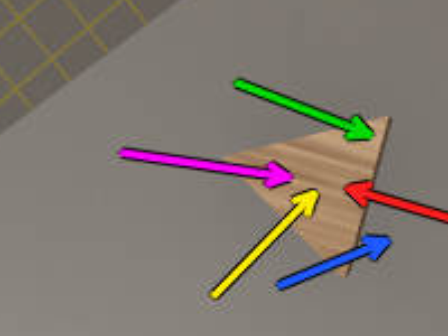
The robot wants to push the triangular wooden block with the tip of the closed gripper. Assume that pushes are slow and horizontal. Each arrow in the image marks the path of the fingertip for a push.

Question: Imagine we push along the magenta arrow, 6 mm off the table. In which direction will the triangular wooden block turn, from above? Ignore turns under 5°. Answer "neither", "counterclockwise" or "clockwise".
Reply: clockwise
